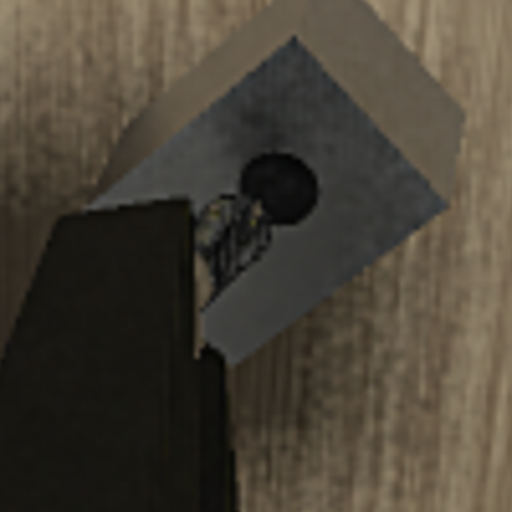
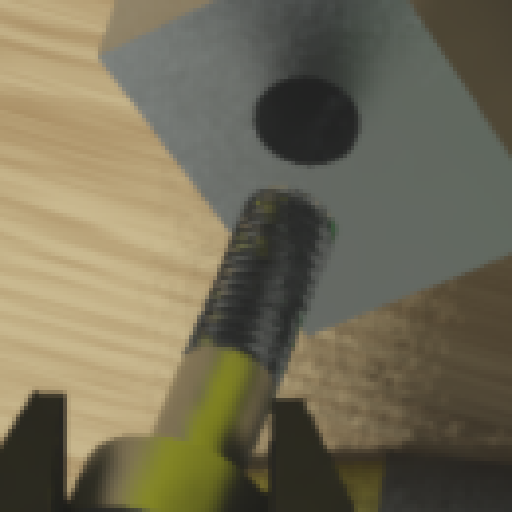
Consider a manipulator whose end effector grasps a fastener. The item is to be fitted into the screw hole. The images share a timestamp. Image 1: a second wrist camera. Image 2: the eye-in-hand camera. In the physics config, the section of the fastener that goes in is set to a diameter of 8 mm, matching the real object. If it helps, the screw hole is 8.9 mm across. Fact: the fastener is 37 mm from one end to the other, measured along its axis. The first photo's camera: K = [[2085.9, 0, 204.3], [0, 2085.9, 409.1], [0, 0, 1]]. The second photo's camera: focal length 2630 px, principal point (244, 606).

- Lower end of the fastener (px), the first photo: (236, 228)
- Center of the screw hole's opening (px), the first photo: (278, 189)
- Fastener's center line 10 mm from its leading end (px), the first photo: (202, 257)
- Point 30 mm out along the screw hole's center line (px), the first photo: (233, 321)
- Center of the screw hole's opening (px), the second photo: (306, 121)
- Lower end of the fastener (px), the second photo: (291, 219)
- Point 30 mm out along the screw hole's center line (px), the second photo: (255, 358)
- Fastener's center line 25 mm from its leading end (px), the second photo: (196, 458)
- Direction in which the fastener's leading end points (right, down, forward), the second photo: [0.29, -0.79, 0.54]
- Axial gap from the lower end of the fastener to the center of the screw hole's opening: 9.0 mm
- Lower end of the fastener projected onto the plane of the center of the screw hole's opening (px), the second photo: (305, 153)
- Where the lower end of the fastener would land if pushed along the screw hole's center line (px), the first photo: (250, 191)
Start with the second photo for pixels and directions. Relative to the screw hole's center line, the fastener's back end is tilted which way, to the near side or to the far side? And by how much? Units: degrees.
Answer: Far side, 11°
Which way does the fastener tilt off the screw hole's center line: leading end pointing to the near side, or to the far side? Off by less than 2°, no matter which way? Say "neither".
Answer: Near side
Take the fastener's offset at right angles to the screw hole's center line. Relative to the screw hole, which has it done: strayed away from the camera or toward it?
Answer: away
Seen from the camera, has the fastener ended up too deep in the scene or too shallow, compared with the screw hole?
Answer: Too deep
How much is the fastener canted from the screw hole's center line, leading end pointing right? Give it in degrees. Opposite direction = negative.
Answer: 7
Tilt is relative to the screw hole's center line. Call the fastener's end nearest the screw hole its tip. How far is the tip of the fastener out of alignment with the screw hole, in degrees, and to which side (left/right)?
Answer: 7 degrees, right
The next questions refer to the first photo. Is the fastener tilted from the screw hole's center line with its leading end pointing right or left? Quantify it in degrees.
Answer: Right, 13°
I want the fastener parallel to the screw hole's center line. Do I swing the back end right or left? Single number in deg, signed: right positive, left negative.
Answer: 13
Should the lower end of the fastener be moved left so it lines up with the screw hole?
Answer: No
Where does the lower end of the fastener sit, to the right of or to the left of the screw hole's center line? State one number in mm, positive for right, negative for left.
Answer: -2.8
